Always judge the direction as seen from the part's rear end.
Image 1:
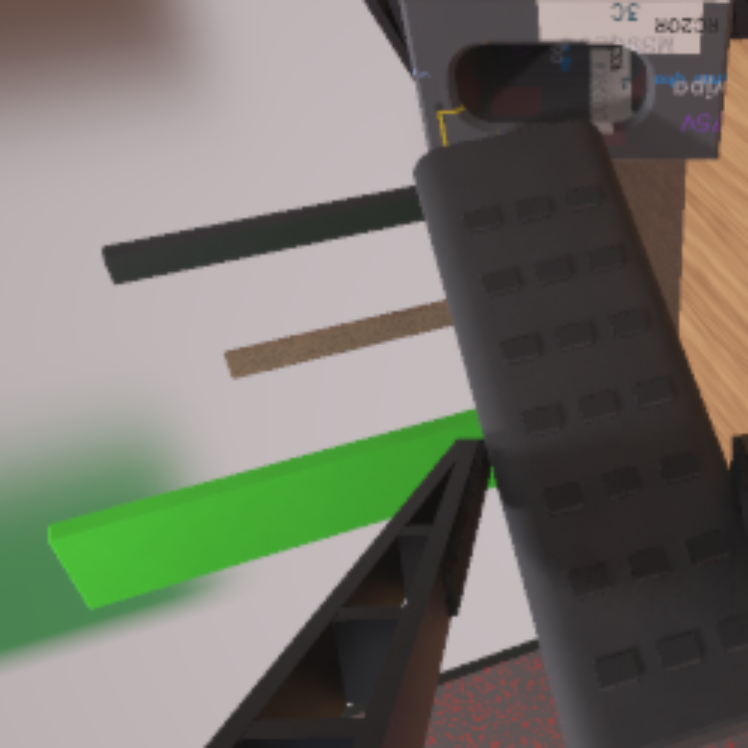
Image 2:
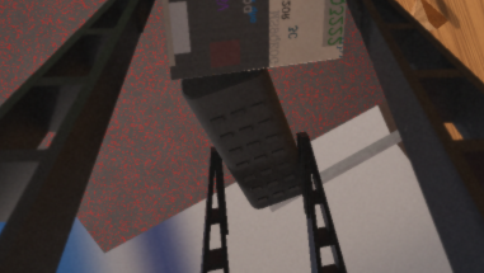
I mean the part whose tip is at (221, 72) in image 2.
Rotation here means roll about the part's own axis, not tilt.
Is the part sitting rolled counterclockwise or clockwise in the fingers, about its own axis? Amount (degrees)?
Clockwise, 2°
